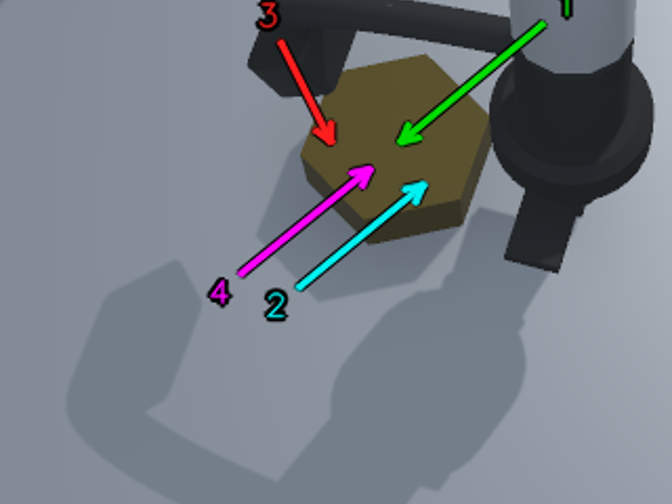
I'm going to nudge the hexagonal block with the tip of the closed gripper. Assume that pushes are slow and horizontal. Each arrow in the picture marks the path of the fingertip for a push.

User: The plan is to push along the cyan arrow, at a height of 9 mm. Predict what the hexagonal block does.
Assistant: It slides, and turns counterclockwise by about 35° (seen from above).
